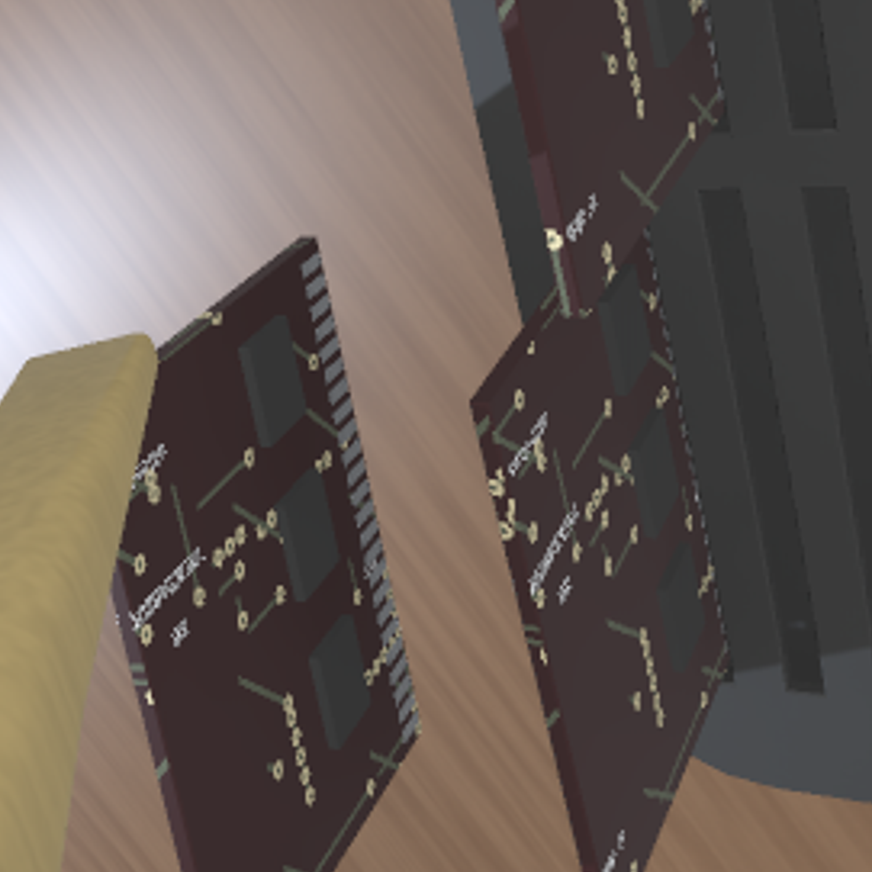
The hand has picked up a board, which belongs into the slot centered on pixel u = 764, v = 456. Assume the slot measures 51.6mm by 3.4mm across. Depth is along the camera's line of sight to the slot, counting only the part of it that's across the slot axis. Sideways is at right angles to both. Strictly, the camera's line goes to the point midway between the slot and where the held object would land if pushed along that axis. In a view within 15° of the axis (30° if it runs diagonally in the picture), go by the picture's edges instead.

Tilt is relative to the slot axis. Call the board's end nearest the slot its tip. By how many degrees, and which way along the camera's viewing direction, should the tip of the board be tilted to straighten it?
8.1° toward the camera
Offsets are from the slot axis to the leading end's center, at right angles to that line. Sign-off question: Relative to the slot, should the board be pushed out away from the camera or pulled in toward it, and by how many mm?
In toward the camera, 18.7 mm
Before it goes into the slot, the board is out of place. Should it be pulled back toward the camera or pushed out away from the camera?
Pulled back
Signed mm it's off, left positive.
28.5 mm
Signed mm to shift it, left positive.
-28.5 mm
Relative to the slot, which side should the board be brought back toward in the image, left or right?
Right
